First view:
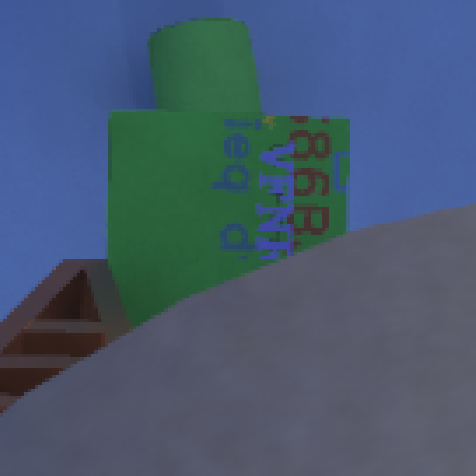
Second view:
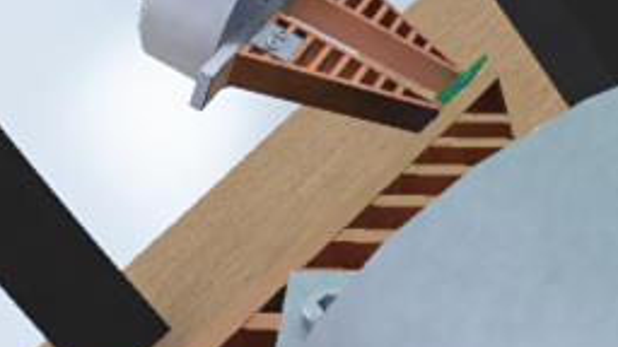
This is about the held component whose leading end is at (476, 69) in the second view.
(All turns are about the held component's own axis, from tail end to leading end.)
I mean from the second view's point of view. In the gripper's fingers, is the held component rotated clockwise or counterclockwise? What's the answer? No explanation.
clockwise

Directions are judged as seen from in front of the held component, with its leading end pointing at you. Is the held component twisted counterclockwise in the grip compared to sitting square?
no
